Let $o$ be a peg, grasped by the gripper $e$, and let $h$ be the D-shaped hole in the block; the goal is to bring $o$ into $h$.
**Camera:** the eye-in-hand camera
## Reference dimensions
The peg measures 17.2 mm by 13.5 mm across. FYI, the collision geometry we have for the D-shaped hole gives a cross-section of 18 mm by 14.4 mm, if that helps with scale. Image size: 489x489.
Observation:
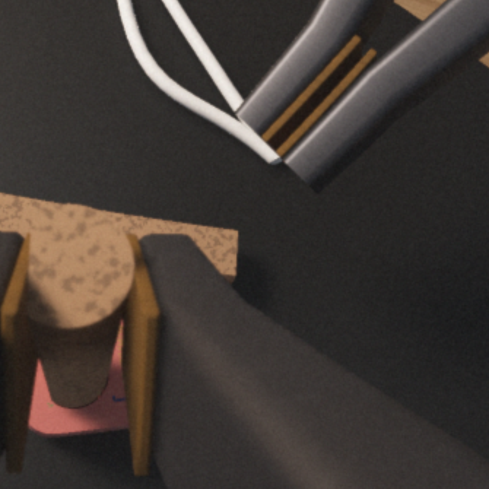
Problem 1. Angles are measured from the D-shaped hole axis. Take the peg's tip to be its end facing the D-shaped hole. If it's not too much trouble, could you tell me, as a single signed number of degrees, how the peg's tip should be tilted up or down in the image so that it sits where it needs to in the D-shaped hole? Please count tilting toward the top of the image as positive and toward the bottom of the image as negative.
+2°
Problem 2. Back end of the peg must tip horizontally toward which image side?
Right
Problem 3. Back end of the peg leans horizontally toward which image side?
Left
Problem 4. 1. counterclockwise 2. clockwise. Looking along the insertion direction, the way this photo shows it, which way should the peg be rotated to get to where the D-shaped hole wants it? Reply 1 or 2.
1
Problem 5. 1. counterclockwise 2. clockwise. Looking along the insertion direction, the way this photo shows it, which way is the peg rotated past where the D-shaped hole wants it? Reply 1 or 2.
2
